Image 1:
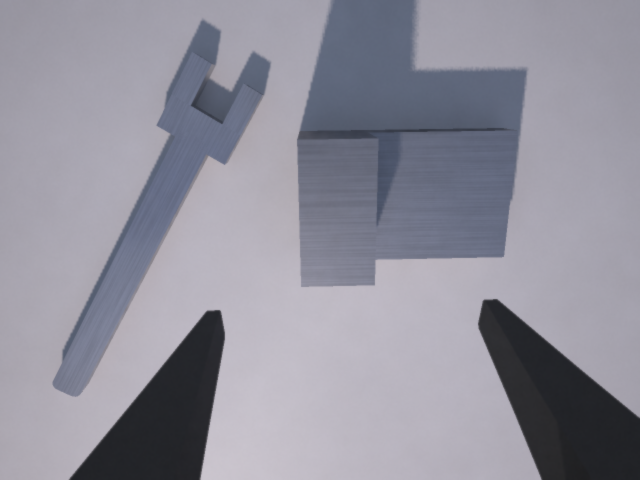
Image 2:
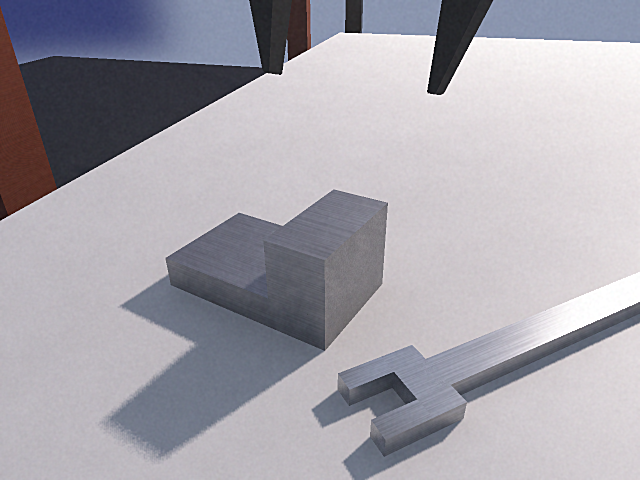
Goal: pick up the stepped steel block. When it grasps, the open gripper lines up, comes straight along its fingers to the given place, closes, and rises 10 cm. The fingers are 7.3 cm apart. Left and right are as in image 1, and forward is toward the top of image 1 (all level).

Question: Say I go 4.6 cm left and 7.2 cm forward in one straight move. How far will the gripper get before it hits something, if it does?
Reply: All the way
